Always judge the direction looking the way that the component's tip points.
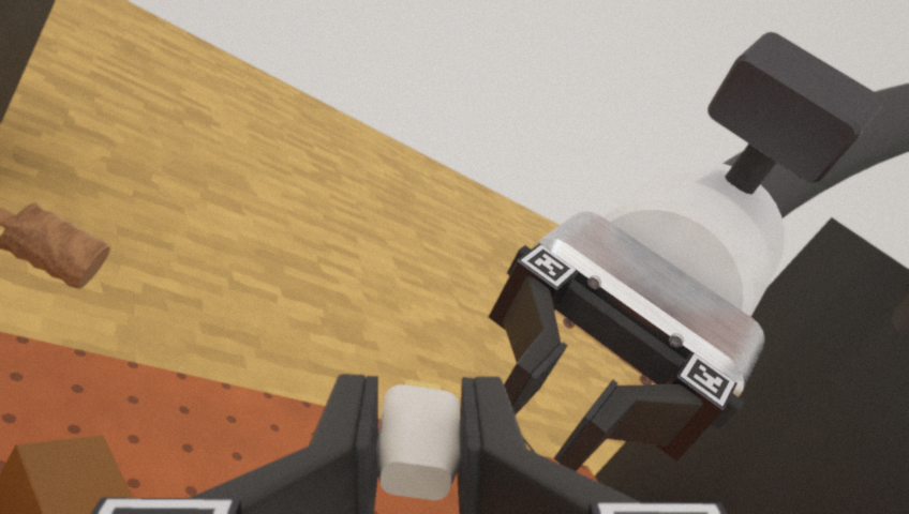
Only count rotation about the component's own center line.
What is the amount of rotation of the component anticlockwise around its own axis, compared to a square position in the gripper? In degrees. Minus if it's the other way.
-7
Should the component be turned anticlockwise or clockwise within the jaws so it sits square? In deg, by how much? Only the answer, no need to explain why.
7 degrees anticlockwise
